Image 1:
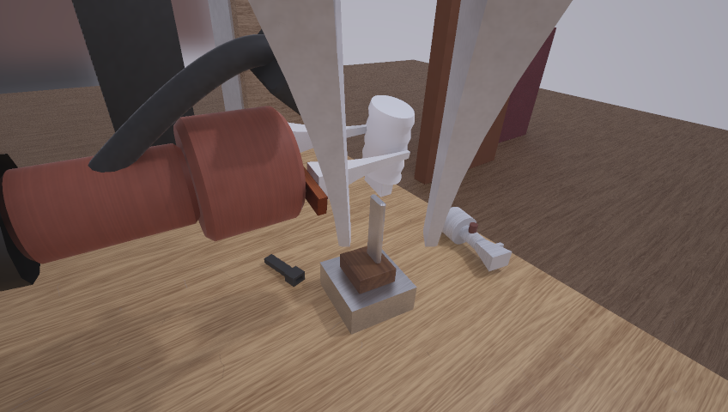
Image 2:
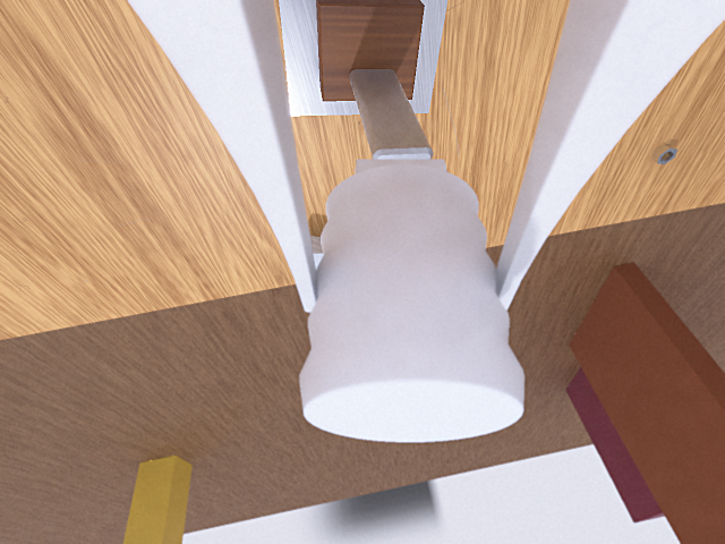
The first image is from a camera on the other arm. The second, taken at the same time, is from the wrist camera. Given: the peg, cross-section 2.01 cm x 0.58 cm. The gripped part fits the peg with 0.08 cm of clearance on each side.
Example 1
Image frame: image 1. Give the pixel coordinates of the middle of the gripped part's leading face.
[377, 186]

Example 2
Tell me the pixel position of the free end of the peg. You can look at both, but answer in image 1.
[378, 198]

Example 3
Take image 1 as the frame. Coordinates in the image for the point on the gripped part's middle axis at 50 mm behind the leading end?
[387, 131]

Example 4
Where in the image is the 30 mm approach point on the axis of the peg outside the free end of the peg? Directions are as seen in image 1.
[380, 166]

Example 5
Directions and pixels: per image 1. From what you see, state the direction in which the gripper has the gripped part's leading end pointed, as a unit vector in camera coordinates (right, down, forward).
[-0.12, 0.76, 0.64]

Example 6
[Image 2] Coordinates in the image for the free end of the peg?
[404, 158]

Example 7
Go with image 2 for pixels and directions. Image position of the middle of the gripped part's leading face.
[399, 174]

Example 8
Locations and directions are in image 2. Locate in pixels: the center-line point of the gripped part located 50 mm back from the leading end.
[407, 319]

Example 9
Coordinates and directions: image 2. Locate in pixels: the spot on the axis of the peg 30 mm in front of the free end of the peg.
[428, 220]

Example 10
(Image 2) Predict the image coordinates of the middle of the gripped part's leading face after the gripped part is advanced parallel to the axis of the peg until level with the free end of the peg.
[389, 146]

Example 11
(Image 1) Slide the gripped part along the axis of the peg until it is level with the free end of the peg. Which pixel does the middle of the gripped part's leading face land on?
[376, 202]

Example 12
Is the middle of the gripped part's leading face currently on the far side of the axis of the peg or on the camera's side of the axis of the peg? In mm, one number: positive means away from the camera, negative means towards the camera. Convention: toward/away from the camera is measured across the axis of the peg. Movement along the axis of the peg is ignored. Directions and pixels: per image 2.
-6.4

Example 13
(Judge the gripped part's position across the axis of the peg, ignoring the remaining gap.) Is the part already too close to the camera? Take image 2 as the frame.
Yes

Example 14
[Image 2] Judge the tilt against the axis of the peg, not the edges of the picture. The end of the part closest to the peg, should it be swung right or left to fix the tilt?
It should be swung left.

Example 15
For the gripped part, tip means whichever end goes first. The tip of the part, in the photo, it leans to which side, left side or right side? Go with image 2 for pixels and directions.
right

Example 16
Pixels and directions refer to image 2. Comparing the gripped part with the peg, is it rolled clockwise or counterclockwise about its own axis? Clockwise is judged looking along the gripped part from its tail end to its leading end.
Counterclockwise

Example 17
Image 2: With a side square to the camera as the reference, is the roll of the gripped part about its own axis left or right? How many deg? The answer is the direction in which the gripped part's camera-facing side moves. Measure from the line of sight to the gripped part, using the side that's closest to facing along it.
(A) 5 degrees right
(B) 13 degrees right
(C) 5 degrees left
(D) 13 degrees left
A

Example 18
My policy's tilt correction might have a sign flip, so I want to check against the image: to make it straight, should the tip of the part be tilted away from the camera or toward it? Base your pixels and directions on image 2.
The tip should be tilted toward the camera.
